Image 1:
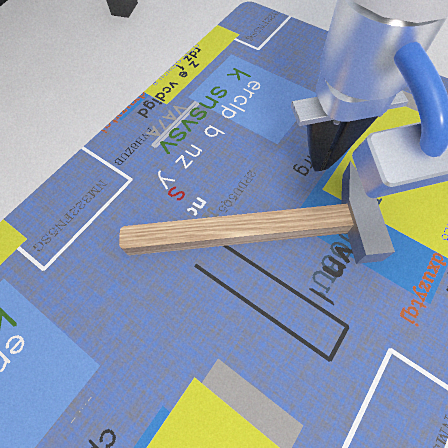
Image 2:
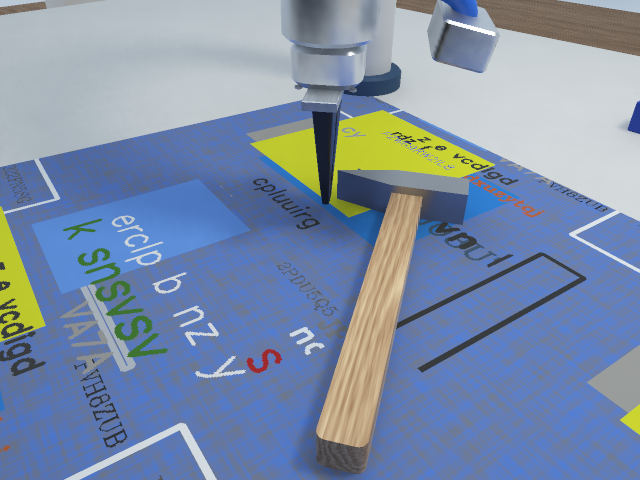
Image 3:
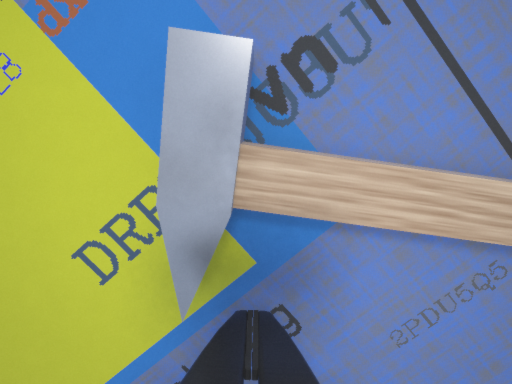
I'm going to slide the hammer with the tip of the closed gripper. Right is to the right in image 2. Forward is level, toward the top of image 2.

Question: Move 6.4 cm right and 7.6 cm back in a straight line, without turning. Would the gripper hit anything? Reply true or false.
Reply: true
